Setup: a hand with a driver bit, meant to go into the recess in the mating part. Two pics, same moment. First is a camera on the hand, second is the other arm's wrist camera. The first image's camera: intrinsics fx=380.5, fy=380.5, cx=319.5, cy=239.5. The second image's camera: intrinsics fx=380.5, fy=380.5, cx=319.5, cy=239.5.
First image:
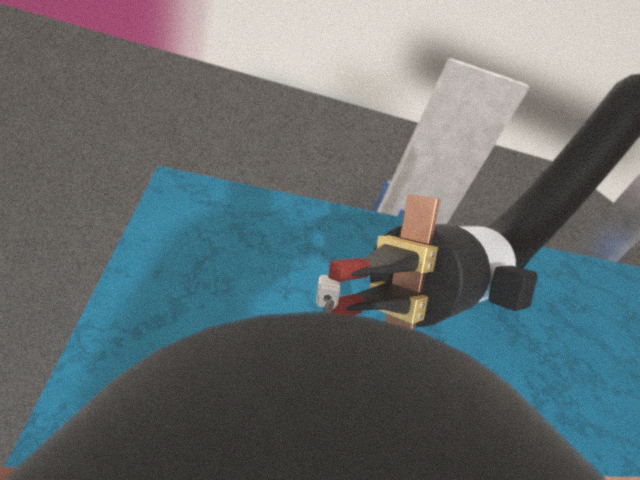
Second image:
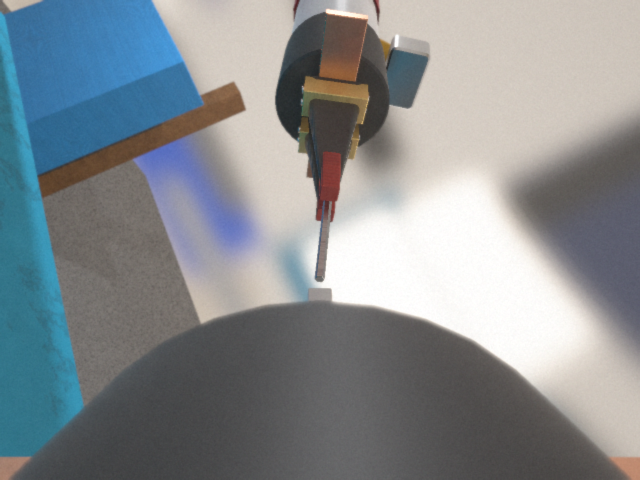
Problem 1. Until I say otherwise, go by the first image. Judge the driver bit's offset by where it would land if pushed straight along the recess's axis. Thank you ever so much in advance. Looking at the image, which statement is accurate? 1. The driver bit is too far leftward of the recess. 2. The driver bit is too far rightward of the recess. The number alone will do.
2

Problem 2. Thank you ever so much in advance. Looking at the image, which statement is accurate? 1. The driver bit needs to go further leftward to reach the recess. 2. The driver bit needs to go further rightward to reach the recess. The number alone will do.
1

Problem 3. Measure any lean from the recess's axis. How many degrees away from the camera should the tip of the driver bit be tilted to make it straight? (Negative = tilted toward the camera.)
-5°

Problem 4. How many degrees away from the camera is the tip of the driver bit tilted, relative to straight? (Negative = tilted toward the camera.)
5°

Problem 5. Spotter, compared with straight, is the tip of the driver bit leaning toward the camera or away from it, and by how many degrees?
Away from the camera, 5°

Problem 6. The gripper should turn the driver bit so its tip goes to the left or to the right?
So the tip goes to the left.

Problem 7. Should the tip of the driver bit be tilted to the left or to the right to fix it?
The tip should be tilted to the left.

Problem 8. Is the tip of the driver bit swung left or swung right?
It's swung right.
